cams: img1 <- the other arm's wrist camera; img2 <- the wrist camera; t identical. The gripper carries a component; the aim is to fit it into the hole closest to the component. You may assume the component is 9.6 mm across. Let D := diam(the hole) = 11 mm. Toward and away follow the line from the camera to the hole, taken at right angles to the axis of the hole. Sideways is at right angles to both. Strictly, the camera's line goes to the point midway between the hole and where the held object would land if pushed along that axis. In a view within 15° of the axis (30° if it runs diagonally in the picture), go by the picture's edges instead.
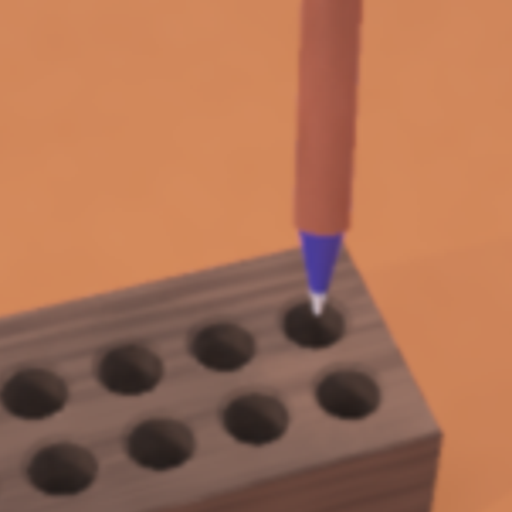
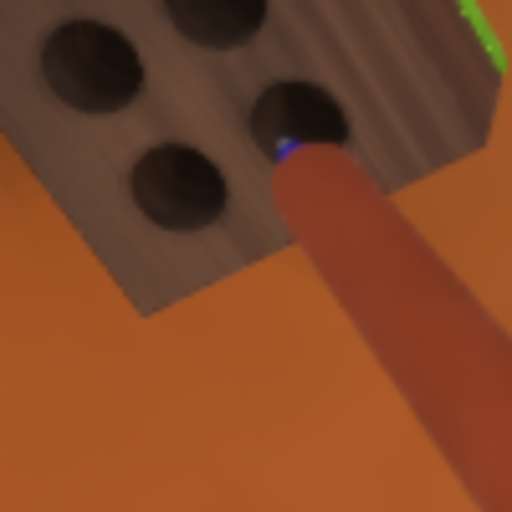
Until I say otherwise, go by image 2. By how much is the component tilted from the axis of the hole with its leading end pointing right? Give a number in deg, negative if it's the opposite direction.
-18

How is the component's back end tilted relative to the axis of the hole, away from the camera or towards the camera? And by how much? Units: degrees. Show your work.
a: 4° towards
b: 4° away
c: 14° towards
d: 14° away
Leading end at [283, 144]
50 mm back along its center line: [409, 305]
If it were straight, that would be at [166, 353]
The difference has a component of 129.0 px towards the camera
At about 10.29 px/mm, that's 129.0 / 10.29 = 12.5 mm
Its back end leans asin(12.5 / 50) = 14° that way, so its leading end points away from the camera
=> c
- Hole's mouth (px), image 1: [314, 320]
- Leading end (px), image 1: [317, 313]
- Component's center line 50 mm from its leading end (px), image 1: [331, 16]
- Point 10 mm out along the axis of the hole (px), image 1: [317, 280]
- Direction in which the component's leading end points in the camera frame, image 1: [-0.07, 0.86, 0.51]
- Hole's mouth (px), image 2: [296, 130]
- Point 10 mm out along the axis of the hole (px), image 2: [279, 162]
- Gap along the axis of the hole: 3.0 mm
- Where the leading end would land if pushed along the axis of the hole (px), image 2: [289, 134]
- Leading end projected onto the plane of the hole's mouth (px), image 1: [317, 325]
